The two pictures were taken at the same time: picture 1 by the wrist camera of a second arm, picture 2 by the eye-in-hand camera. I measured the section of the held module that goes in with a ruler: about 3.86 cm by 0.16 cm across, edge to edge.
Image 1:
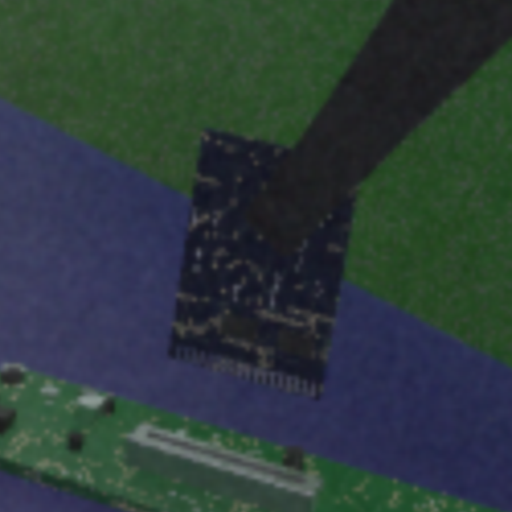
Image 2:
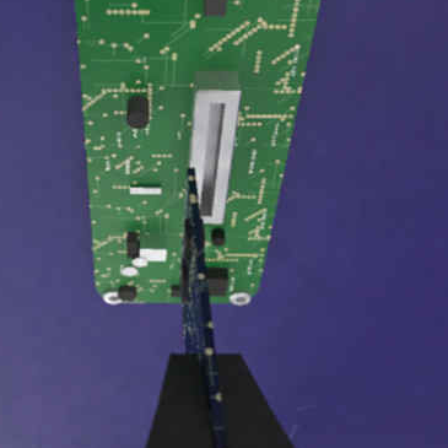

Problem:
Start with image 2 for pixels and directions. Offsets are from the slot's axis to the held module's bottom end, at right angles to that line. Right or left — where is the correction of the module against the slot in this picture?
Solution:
Right
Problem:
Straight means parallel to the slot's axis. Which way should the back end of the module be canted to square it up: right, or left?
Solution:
It should be canted left.
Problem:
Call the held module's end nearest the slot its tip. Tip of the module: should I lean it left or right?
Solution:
Right.
